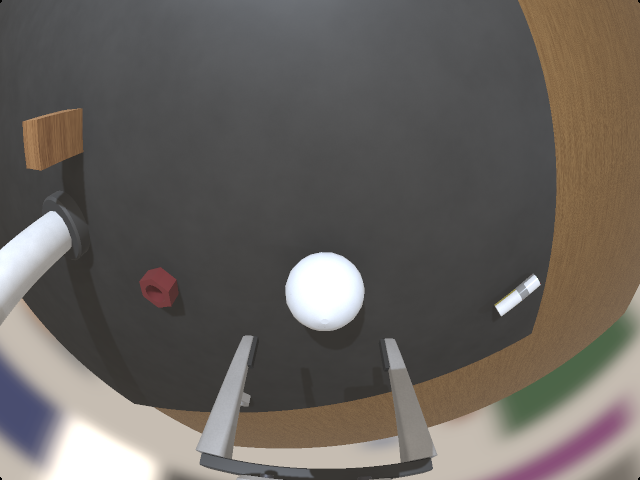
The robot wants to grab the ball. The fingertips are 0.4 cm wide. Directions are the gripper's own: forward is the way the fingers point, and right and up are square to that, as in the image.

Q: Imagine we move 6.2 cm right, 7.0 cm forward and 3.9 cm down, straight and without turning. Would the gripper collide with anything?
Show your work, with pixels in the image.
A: Path of the gripper's tip: (318, 341) to (391, 301)
Height above the table: 9.8 cm to 2.8 cm
After 5.2 cm, a finger hits the ball at (318, 318).
Answer: Yes.
